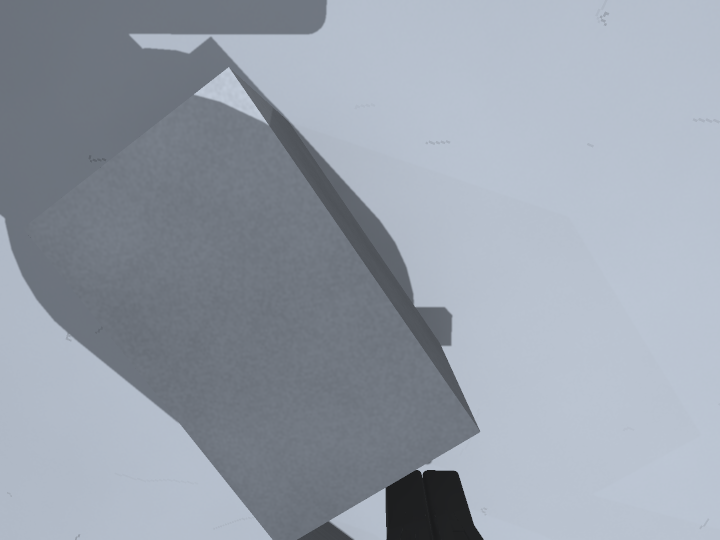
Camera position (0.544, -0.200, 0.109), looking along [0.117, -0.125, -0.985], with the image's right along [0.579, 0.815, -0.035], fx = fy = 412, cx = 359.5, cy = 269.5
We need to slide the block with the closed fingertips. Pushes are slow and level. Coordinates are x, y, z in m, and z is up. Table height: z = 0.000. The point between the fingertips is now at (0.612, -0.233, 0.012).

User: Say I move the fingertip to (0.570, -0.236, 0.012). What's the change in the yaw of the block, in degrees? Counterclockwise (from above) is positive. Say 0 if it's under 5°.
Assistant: -16
